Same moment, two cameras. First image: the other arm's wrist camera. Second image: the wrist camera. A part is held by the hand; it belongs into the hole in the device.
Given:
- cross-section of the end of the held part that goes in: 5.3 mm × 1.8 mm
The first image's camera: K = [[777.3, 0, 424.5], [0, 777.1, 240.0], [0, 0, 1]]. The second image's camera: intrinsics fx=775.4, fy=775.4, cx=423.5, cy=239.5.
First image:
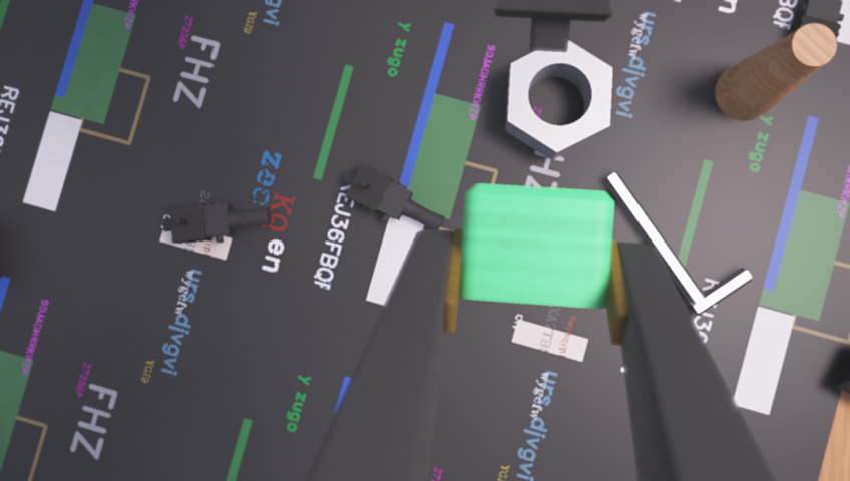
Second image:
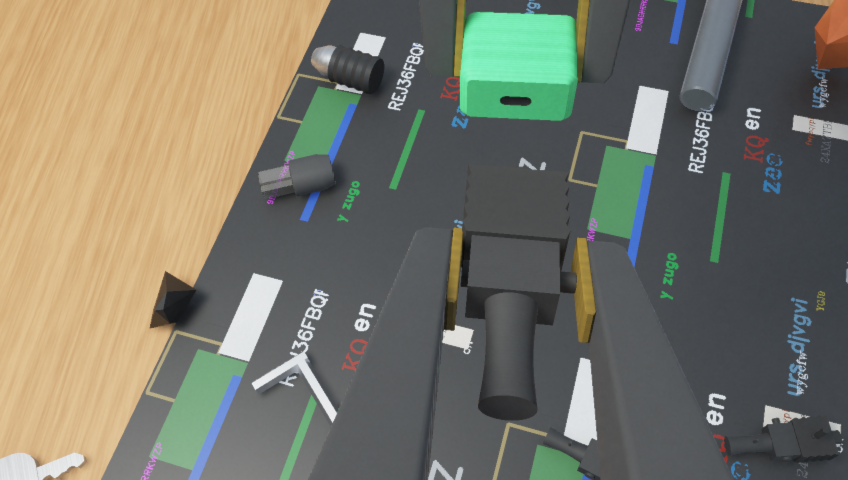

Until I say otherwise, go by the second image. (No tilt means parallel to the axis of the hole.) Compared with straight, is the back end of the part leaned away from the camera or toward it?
Toward the camera
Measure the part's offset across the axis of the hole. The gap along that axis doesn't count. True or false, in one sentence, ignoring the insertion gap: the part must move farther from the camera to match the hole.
True, it must move farther from the camera.
